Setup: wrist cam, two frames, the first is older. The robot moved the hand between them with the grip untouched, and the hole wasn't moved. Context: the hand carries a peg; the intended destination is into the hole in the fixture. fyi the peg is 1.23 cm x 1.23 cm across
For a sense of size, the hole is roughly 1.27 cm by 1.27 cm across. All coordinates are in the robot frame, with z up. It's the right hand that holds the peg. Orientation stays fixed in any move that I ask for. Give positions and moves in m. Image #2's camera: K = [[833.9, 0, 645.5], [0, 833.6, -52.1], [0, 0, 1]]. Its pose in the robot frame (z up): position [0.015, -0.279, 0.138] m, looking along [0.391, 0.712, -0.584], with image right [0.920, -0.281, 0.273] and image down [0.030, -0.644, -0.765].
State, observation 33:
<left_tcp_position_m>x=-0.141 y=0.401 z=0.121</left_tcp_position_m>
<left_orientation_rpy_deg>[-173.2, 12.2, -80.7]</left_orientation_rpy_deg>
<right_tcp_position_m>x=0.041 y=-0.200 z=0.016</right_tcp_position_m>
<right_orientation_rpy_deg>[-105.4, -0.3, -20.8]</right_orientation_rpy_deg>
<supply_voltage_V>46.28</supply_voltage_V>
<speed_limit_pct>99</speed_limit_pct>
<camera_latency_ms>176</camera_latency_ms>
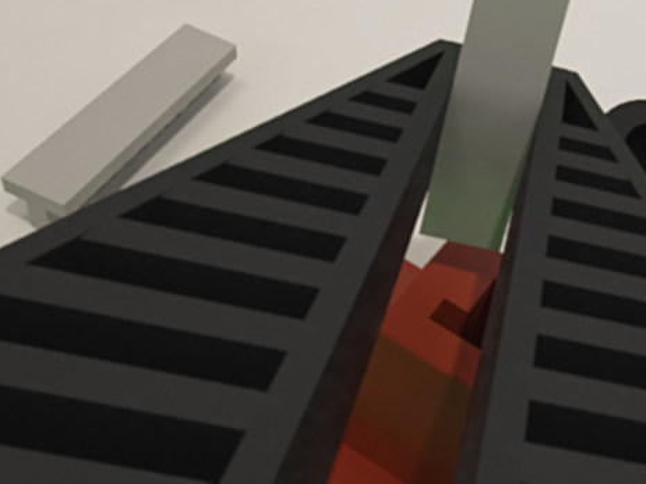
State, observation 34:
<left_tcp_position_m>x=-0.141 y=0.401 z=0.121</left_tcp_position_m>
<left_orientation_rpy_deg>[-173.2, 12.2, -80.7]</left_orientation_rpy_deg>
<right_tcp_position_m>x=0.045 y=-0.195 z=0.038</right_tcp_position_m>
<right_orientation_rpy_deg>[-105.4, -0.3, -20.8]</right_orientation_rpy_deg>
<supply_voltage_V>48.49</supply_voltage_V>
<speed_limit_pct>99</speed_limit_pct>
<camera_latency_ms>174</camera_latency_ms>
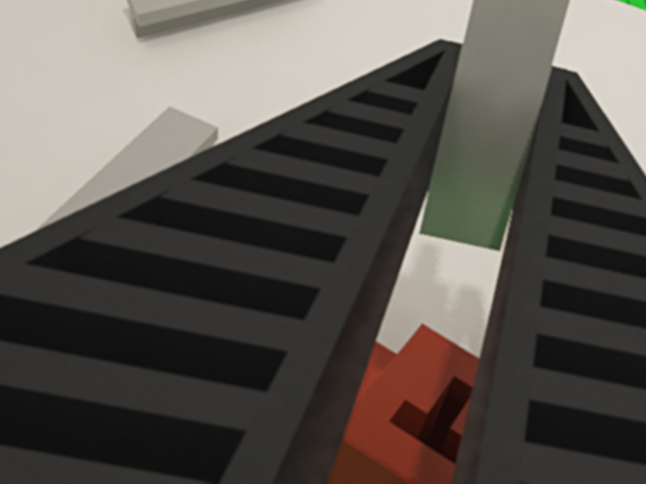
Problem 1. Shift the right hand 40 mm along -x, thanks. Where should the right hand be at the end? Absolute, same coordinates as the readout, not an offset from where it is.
x=0.005 y=-0.195 z=0.038
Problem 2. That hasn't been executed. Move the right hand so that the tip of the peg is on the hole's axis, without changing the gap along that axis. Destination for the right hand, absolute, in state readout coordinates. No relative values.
x=0.048 y=-0.207 z=0.040
